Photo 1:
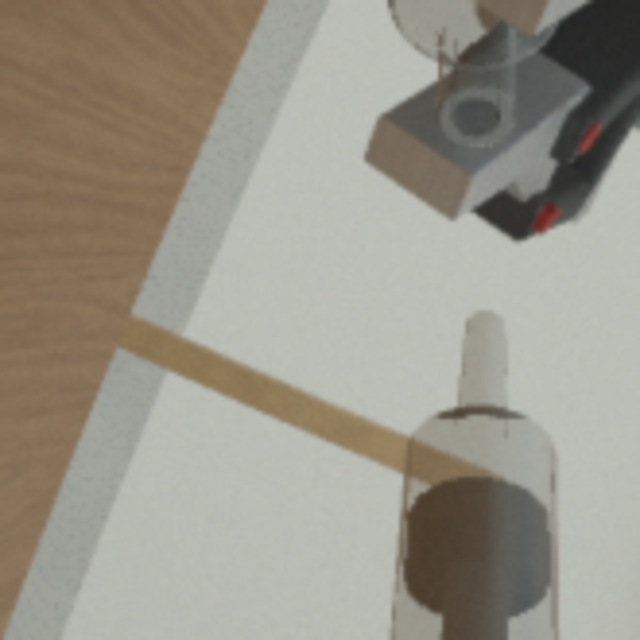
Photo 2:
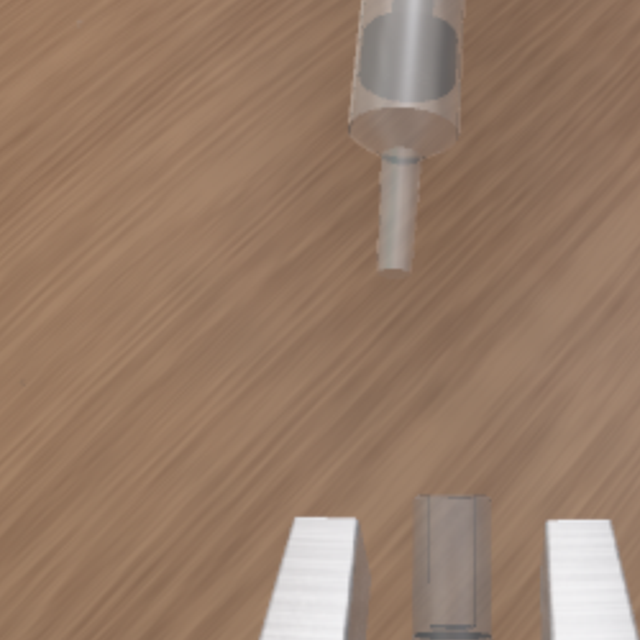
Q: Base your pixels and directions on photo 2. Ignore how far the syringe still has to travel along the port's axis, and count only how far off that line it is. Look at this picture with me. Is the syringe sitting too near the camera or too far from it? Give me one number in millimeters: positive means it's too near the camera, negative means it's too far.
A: +2.7 mm
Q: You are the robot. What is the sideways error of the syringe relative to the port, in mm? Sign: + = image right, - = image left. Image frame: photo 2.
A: -6.8 mm
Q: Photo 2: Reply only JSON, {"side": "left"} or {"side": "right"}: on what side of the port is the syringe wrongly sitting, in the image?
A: {"side": "left"}
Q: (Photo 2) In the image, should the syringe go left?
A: No
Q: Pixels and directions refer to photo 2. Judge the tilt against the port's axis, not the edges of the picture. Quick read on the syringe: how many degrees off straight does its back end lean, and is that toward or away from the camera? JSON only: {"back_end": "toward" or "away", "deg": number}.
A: {"back_end": "away", "deg": 2}
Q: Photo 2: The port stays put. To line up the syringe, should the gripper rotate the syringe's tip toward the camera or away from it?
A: Rotate the tip 2° away from the camera.
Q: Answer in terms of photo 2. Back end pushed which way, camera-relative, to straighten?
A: Toward the camera.
